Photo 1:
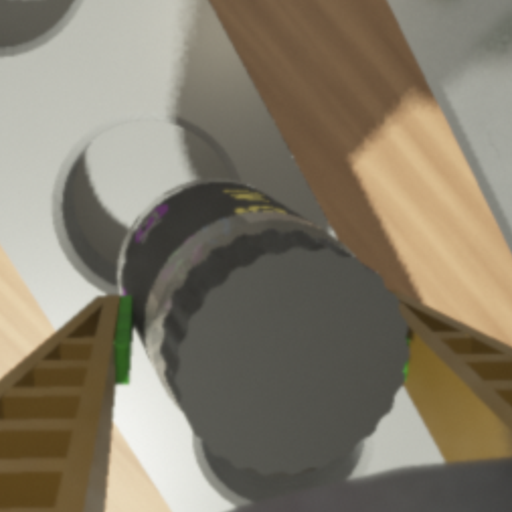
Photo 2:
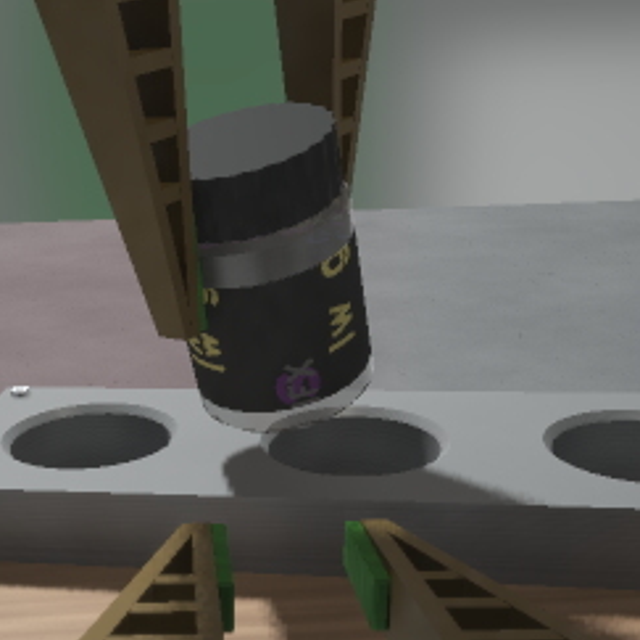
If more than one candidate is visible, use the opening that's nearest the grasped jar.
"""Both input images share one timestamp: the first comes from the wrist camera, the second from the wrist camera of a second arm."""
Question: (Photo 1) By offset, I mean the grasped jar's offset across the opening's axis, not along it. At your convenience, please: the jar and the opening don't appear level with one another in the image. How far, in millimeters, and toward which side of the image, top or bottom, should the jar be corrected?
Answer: Toward the top, 8.6 mm
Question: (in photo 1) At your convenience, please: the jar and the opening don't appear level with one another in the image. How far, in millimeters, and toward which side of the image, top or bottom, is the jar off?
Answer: Toward the bottom, 8.6 mm
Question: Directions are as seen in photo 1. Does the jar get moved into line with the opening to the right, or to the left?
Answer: left
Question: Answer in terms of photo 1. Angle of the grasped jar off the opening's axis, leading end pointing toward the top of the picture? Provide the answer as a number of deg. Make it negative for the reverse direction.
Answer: 0
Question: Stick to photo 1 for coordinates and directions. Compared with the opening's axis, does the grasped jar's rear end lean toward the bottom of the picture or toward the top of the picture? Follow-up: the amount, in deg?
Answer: 0°
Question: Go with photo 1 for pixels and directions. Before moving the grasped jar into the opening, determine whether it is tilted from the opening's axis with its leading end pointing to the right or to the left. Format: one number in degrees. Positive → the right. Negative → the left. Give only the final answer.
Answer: -15
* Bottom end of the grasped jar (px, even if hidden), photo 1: (207, 268)
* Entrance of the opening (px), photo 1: (147, 211)
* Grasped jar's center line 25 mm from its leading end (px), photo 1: (240, 305)
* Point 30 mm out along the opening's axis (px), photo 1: (132, 243)
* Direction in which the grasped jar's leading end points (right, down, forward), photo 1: [-0.17, -0.31, 0.93]
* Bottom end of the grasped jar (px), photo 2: (287, 388)
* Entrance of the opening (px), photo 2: (353, 438)
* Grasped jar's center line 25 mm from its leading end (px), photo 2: (267, 283)
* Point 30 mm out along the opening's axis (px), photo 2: (357, 307)
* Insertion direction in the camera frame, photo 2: [0.06, 0.89, 0.46]
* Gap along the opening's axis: 14.3 mm
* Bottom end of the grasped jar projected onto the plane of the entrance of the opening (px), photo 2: (287, 449)
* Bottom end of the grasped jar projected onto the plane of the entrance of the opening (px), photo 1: (208, 251)
